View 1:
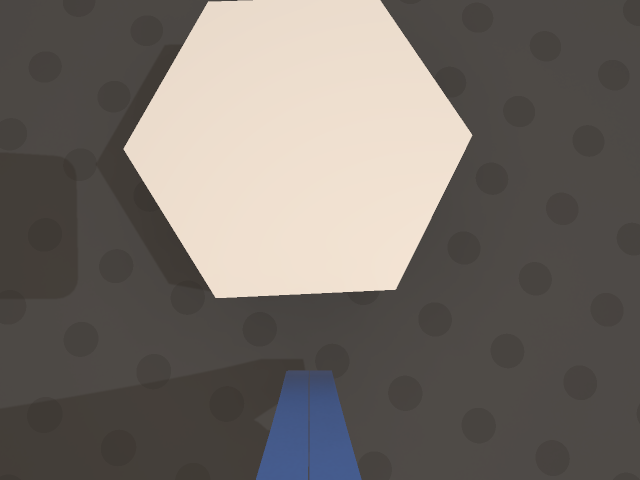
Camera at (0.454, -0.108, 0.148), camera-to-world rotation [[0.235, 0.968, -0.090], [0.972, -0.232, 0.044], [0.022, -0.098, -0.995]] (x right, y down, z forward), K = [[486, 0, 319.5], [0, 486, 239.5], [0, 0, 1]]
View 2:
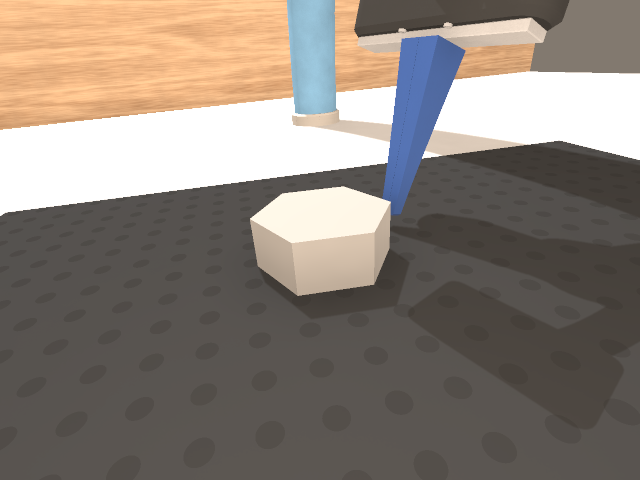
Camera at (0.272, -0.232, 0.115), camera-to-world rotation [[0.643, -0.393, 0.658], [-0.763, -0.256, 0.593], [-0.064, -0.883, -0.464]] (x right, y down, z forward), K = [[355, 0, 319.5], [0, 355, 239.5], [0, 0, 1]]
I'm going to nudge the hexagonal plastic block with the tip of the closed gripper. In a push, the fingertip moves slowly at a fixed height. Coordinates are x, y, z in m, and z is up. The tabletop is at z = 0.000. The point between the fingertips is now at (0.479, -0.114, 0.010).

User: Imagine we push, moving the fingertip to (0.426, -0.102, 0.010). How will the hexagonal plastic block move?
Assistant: It slides along with almost no turn.

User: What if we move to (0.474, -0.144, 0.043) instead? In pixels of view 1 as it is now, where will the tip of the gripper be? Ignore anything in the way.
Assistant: (166, 420)

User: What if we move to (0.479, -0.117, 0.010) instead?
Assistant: (300, 383)

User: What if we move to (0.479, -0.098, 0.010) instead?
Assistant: (365, 366)

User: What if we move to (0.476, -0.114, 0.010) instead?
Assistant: (306, 370)

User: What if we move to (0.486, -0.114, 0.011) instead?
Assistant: (315, 407)

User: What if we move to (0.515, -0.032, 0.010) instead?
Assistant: (628, 436)

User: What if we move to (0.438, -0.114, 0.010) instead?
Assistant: (275, 237)
